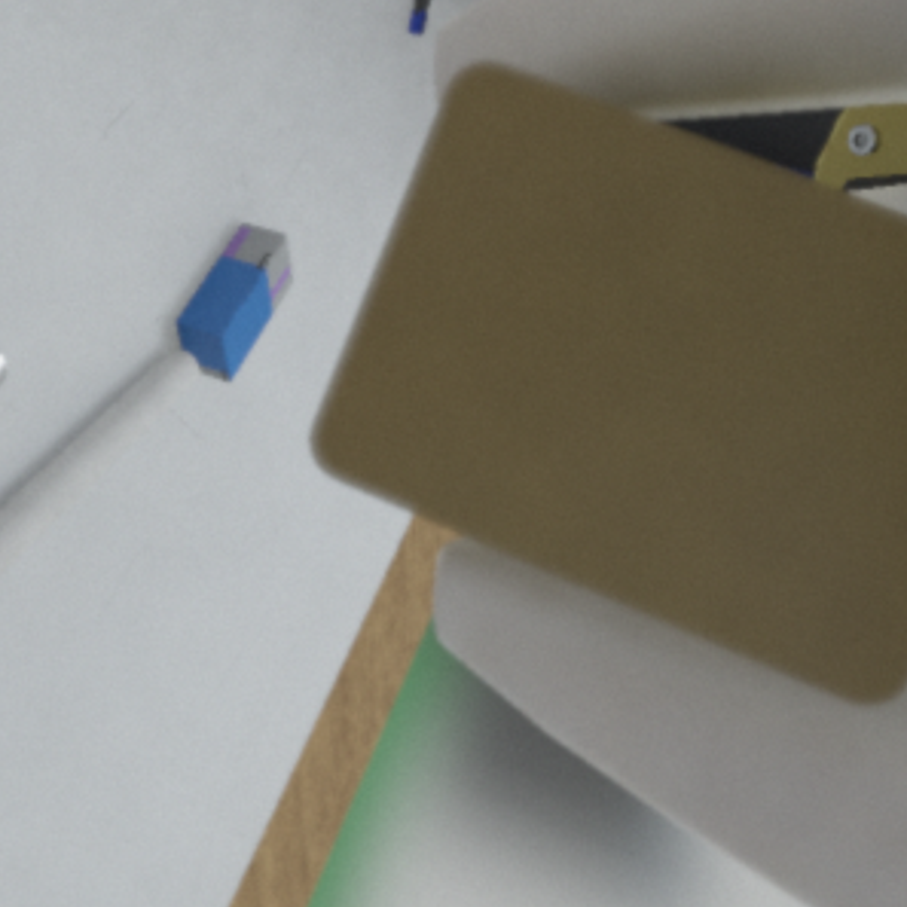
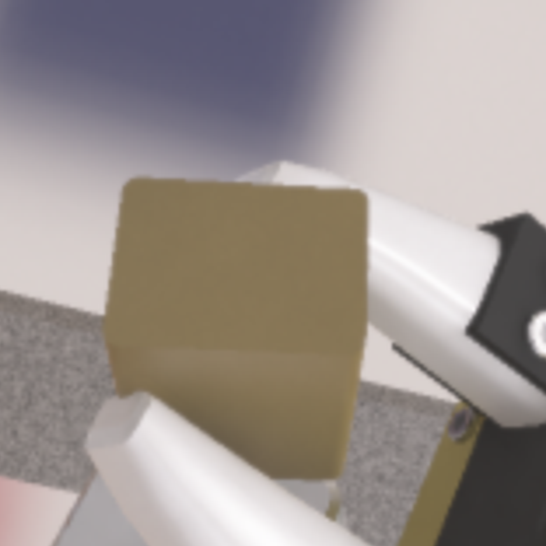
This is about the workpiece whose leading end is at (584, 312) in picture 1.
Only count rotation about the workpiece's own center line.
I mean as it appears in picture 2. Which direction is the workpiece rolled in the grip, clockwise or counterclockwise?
counterclockwise

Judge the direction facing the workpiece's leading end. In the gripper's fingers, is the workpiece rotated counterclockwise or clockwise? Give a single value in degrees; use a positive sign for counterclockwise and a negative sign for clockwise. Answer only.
+21.8
